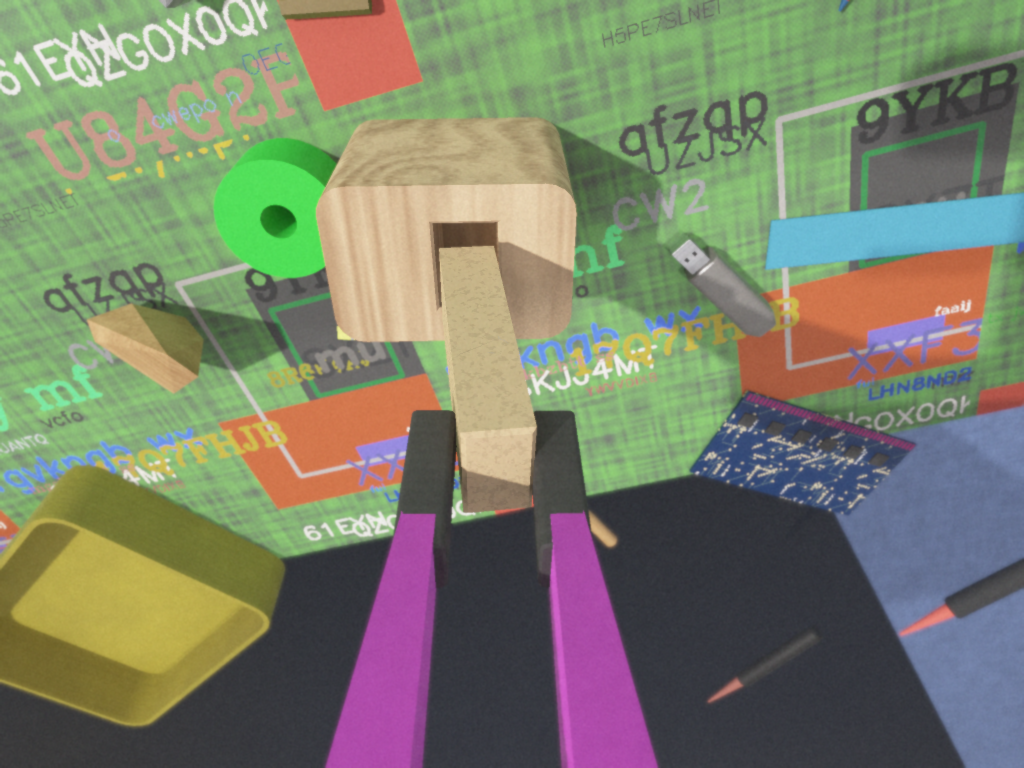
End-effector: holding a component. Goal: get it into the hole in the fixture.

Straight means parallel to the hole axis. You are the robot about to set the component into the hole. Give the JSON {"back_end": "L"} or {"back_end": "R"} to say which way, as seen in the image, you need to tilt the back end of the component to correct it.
{"back_end": "L"}

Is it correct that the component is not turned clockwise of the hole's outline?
No

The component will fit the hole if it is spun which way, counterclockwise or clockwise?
counterclockwise

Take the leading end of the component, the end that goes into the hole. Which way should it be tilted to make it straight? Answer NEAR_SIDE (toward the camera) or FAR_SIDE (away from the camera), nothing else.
FAR_SIDE

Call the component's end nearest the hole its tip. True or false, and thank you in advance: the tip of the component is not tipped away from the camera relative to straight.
True

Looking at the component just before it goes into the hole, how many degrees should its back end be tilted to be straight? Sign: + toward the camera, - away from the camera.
+2°

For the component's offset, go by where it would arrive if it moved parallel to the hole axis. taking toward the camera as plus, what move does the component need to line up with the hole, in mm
+1.5 mm

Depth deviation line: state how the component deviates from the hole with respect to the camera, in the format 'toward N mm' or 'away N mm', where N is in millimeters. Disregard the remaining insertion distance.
away 1.5 mm

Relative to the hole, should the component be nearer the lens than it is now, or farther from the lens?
Nearer
